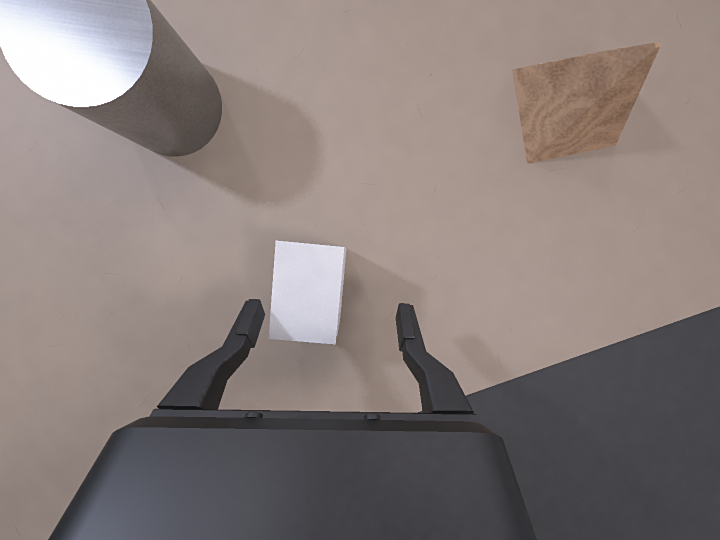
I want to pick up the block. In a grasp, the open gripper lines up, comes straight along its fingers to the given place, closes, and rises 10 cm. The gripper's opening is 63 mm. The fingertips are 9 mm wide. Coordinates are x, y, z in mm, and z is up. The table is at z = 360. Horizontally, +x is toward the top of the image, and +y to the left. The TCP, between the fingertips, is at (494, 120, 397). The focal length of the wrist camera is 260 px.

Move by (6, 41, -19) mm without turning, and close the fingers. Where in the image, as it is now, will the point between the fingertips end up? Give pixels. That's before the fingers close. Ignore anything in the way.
(257, 290)

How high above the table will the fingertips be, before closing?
18 mm

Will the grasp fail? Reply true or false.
true
